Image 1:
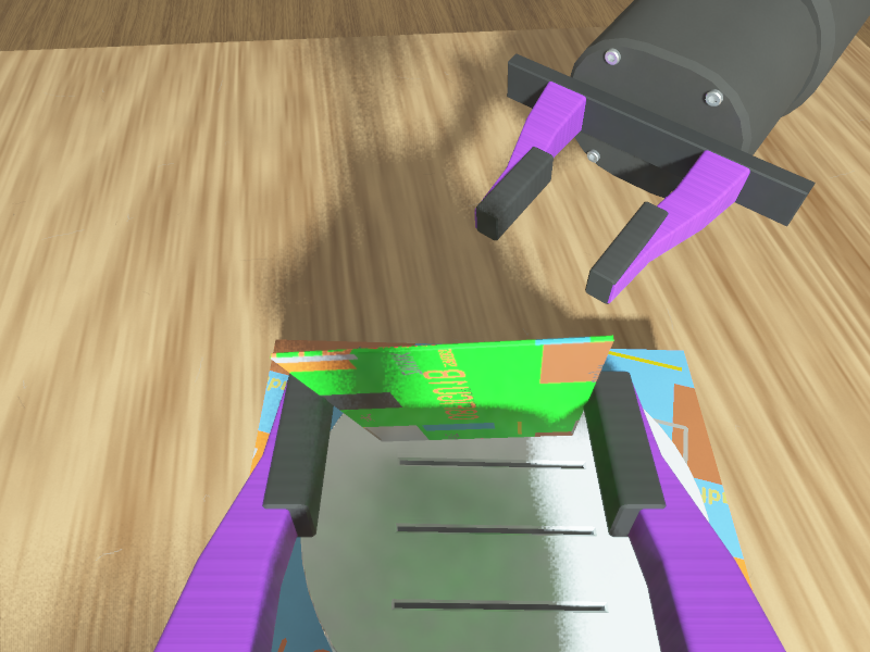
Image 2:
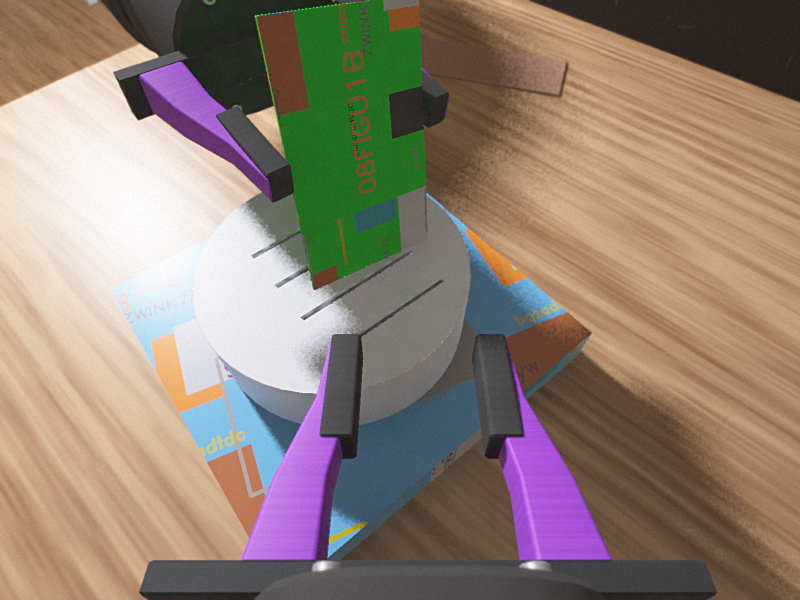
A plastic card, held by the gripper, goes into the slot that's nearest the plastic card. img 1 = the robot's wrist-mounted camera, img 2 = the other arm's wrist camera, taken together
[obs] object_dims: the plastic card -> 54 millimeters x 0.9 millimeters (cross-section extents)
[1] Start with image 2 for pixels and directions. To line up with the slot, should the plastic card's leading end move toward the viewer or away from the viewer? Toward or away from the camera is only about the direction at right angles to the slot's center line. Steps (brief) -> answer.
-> Image 2: leading end at x=374, y=263, slot at x=360, y=282
Image 1: leading end at x=475, y=437, slot at x=492, y=463
Let g be the gap along the axis, d the offset away from image 2's camera, and s the offset to the right in image 2
s ≈ 6.5 mm
In image 2 it looks 6.9 mm out along the axis: 0.59 g + 0.81 d - 0.02 s = 6.9
In image 1 it looks 5.7 mm out along the axis: 0.44 g - 0.87 d + 0.23 s = 5.7
Solving: g = 10.9 mm, d = 0.7 mm
Final answer: toward
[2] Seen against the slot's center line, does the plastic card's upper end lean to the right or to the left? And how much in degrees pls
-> left, 1°
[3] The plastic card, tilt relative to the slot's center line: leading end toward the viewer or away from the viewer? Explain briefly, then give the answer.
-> If it were straight, the plastic card would be seen about 38° from end-on
It's seen about 59° from end-on
Its upper end leans 59 - 38 = 21° away from the viewer, so its leading end points toward the viewer
Final answer: toward
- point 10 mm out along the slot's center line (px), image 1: x=496, y=448
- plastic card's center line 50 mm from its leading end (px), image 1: x=458, y=398
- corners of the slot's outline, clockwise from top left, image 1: x=403, y=459, x=580, y=463, x=581, y=467, x=402, y=463
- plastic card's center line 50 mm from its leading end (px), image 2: x=359, y=132
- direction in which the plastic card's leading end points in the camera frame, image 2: [0.07, 0.81, 0.59]
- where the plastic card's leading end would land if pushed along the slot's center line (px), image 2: x=375, y=279
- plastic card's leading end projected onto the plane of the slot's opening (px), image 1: x=472, y=454
